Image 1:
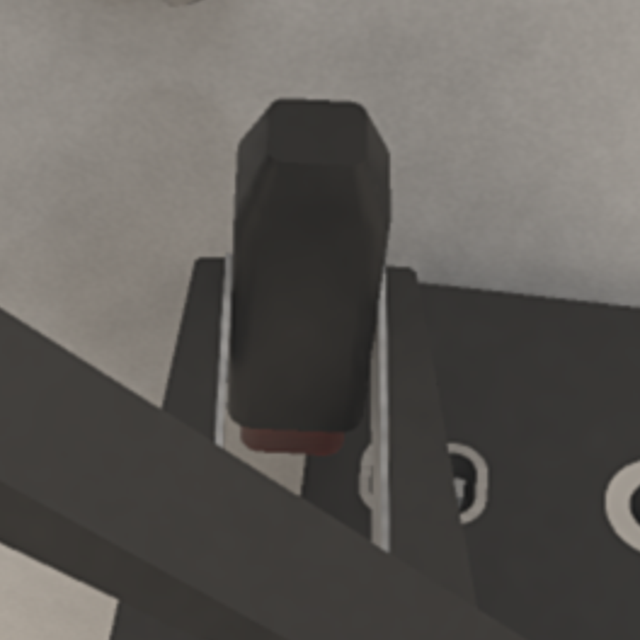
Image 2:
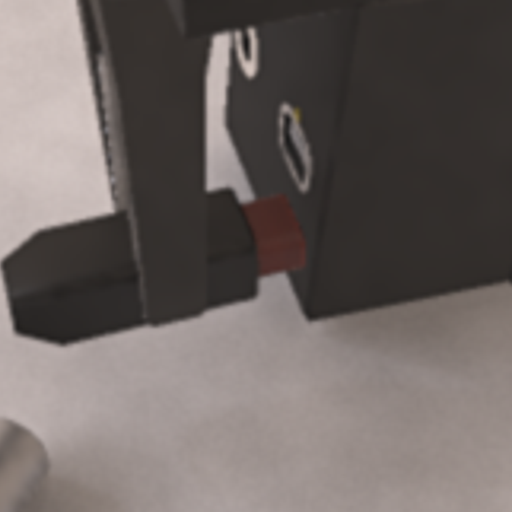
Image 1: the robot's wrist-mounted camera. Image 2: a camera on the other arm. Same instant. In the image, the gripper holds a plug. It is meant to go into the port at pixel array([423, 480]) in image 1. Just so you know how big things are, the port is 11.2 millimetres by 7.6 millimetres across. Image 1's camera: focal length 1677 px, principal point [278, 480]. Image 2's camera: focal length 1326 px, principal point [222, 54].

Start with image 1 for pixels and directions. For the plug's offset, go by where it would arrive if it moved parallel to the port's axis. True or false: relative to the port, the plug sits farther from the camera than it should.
True
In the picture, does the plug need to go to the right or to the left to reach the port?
It needs to go to the right.
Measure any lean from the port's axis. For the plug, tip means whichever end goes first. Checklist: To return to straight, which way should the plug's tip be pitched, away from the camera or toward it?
The tip should be pitched 5° away from the camera.
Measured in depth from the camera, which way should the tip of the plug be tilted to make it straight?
Away from the camera
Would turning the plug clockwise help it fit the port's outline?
Yes.
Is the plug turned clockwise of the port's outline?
No.
